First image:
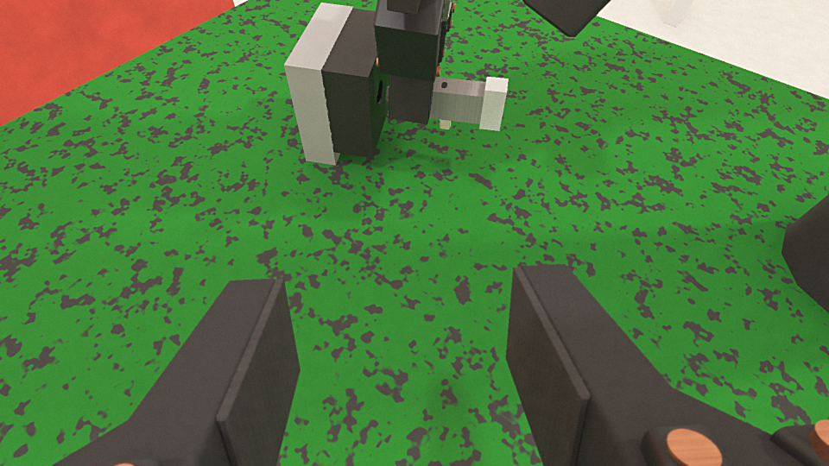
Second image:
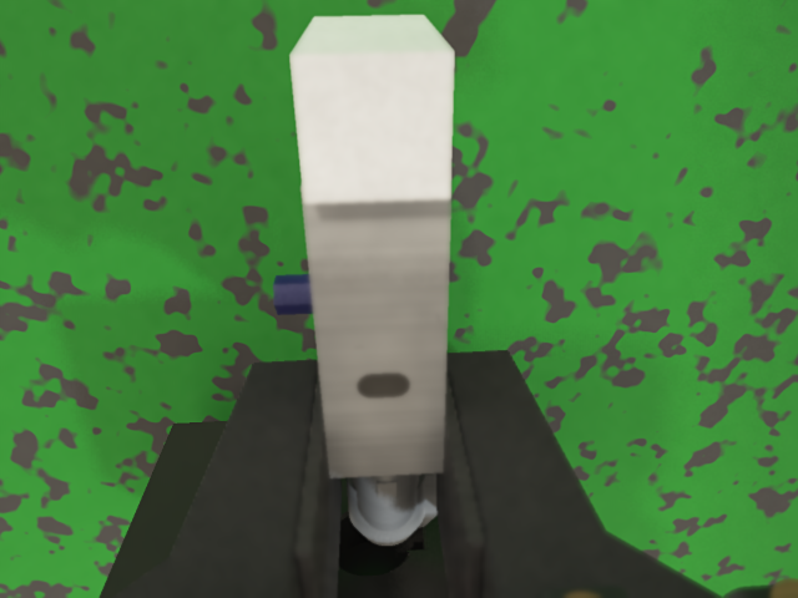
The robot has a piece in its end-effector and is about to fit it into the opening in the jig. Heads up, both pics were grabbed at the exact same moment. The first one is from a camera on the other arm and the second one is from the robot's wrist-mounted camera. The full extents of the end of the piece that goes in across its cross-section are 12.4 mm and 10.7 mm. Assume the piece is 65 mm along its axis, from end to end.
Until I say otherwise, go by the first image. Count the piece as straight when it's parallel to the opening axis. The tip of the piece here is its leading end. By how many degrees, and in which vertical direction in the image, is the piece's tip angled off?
2° down

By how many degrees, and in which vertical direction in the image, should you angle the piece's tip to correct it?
2° up

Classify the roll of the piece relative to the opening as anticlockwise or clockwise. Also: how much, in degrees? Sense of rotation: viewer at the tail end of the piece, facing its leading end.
0°

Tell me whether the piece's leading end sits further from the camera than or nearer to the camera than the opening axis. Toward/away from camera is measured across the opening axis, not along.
Nearer

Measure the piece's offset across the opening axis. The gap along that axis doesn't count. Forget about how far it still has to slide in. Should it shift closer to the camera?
No

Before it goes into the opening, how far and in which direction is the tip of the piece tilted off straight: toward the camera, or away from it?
2° away from the camera

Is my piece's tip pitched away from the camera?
Yes.
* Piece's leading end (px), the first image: (387, 93)
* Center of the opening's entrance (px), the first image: (380, 91)
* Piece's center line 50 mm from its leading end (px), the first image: (476, 102)
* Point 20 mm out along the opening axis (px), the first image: (414, 96)
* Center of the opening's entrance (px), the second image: (370, 538)
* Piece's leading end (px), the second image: (387, 523)
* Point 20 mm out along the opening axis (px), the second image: (364, 431)
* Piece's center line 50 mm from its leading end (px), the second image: (375, 185)
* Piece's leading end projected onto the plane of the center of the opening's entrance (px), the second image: (388, 547)
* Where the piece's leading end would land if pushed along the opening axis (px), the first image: (379, 91)

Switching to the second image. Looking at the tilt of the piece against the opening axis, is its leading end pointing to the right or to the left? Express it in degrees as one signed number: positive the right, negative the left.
0
